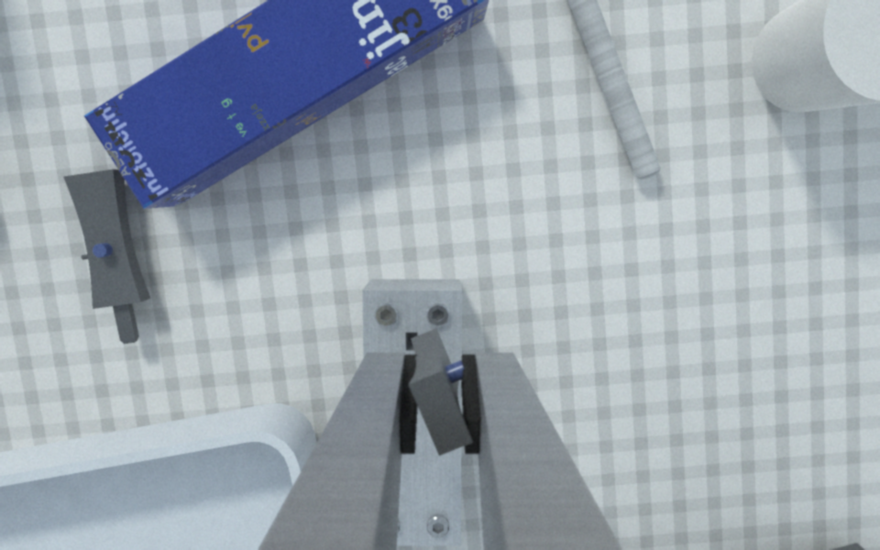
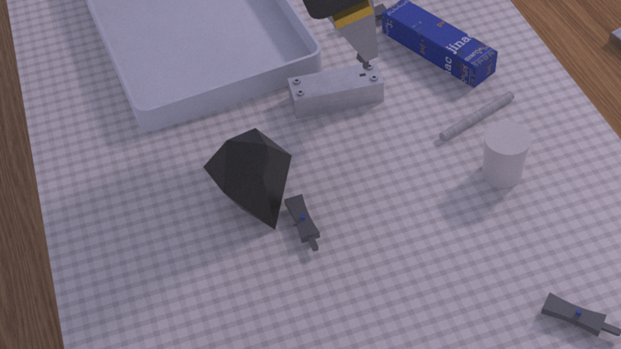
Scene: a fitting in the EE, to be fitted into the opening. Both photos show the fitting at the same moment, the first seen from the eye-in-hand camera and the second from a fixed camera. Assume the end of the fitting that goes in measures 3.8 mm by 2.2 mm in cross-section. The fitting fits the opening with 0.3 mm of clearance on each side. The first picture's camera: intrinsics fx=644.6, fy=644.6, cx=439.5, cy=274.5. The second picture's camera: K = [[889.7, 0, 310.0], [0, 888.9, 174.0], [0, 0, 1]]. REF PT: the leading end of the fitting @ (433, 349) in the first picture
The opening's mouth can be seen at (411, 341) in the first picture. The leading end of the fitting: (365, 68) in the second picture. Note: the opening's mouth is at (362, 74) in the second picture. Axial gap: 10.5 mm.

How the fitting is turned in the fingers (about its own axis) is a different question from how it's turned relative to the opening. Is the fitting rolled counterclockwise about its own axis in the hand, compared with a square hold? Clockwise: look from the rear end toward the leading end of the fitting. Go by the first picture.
Yes

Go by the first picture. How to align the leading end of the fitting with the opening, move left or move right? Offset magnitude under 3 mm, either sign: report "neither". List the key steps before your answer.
Leading end at (433, 349), opening at (411, 341)
Gap along the axis ≈ 10.5 mm
Pushed straight in, it lands at (434, 337)
Its miss has a component of 22.6 px right
Scale that way ≈ 4.35 px/mm
Offset = 22.6 / 4.35 = 5.2 mm
Answer: Left

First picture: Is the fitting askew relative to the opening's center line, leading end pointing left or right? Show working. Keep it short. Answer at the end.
Leading end at (433, 349)
30 mm back along its center line: (438, 389)
If it were straight, that would be at (432, 393)
The difference has a component of 6.1 px right
At about 5.97 px/mm, that's 6.1 / 5.97 = 1.0 mm
Its rear end leans asin(1.0 / 30) = 2° that way, so its leading end points left
Answer: Left

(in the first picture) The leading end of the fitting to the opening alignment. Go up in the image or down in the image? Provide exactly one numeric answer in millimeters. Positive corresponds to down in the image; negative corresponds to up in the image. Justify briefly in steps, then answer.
Leading end at (433, 349), opening at (411, 341)
Gap along the axis ≈ 10.5 mm
Pushed straight in, it lands at (434, 337)
Its miss has a component of 3.6 px up in the image
Scale that way ≈ 4.25 px/mm
Offset = 3.6 / 4.25 = 0.8 mm
Answer: +0.8

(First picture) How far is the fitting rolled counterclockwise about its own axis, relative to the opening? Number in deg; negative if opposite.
+22

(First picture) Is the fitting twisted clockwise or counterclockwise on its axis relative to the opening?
Counterclockwise

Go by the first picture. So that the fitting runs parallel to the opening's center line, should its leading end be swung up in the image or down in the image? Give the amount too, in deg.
1° up

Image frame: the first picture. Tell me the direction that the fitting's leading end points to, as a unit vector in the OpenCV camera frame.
[-0.03, -0.11, 0.99]

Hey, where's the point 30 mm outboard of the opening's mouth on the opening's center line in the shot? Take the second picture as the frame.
(361, 41)

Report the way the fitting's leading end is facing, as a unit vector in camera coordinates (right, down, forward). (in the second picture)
[0.03, 0.64, 0.77]

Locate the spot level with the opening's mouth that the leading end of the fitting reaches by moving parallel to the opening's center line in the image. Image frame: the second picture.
(365, 79)

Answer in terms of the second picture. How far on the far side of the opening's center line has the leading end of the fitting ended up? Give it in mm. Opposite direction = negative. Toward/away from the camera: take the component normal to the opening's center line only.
-4.8

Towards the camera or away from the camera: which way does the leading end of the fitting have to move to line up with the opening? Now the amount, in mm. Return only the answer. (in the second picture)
4.8 mm away
